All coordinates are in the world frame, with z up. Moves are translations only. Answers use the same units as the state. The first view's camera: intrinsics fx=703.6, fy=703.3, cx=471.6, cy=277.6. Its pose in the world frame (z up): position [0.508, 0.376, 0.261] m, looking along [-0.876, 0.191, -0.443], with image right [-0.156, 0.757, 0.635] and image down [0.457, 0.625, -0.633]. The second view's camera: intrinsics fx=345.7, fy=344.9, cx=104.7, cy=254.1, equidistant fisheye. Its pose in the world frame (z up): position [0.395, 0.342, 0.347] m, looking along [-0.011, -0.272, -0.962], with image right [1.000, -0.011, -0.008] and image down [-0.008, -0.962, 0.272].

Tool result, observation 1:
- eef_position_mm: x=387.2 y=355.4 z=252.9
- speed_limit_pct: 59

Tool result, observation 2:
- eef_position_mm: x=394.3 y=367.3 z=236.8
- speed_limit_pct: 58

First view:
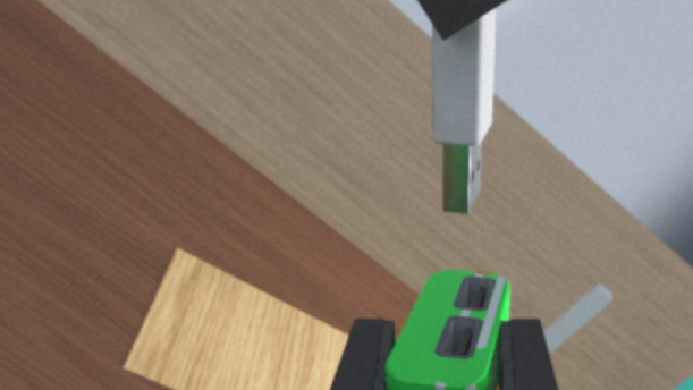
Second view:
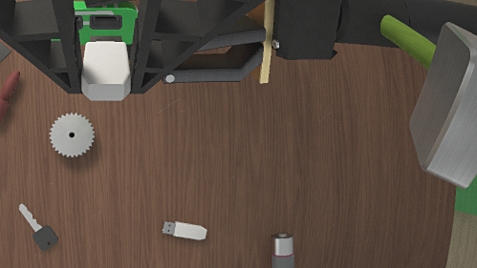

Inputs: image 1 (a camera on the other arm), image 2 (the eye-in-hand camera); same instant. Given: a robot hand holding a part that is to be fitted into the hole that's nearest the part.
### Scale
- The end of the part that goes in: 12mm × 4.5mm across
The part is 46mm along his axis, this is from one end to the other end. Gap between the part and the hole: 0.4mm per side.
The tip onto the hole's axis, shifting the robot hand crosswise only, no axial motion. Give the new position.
x=394.3 y=367.3 z=236.8
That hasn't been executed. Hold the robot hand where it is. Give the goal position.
x=394.3 y=367.3 z=236.8
